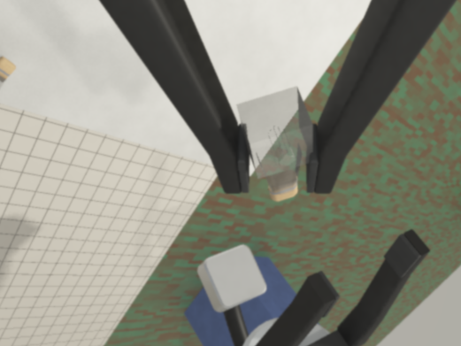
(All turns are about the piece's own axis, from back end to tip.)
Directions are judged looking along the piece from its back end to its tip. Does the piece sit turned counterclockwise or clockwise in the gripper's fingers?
Counterclockwise

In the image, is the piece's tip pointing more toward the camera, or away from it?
Away
